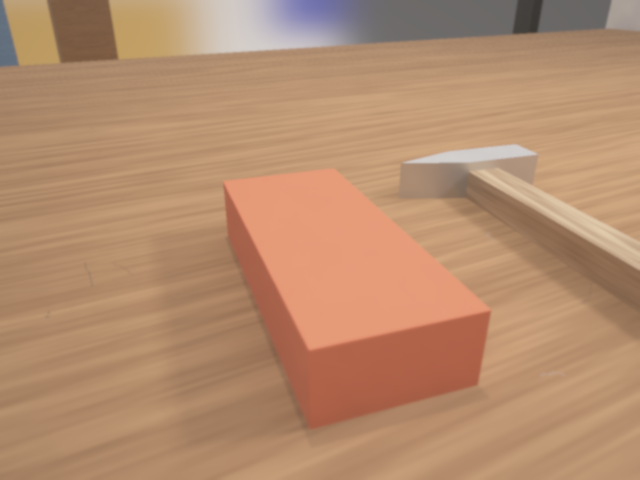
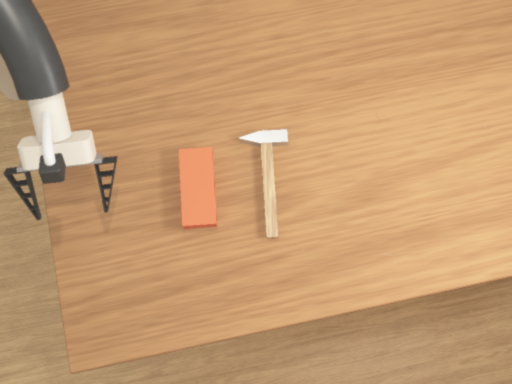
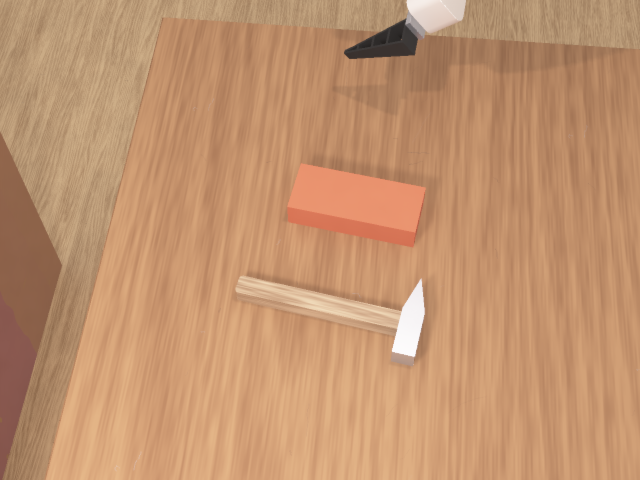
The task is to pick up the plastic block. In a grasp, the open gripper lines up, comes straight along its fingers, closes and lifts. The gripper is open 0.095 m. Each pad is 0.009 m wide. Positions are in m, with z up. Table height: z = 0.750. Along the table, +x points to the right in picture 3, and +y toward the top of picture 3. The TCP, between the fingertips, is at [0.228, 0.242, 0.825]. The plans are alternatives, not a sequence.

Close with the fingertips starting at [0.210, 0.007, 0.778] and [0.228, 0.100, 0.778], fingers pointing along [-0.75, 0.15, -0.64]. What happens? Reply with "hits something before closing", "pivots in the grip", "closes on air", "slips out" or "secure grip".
secure grip

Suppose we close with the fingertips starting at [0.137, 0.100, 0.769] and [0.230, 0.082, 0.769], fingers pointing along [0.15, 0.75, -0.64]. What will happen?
A finger hits the plastic block on the way in.

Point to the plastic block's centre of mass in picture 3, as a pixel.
[356, 205]

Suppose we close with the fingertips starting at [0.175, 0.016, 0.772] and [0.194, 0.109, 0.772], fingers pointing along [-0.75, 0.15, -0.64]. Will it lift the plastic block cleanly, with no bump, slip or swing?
Yes

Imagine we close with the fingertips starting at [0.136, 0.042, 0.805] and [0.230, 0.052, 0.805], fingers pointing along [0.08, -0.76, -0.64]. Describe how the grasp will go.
The fingers miss it, and close on air.

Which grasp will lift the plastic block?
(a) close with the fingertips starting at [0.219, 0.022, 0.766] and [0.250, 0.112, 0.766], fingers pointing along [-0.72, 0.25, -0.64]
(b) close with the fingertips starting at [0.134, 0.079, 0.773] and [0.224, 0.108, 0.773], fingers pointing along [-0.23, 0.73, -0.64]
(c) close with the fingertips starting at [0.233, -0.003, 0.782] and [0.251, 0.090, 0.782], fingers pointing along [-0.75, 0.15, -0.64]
(a)
